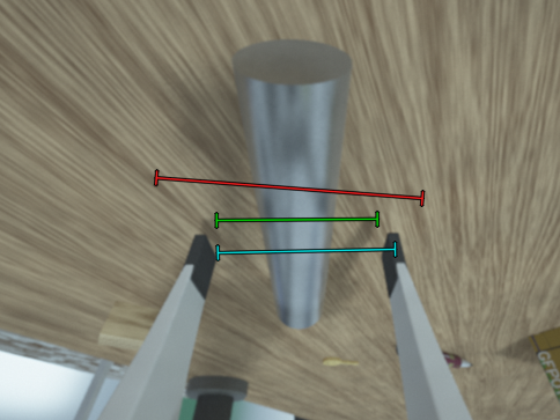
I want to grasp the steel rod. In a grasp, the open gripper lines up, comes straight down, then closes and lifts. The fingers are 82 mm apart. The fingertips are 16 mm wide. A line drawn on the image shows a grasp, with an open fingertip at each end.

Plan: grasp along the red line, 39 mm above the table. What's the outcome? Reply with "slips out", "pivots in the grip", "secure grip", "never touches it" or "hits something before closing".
never touches it
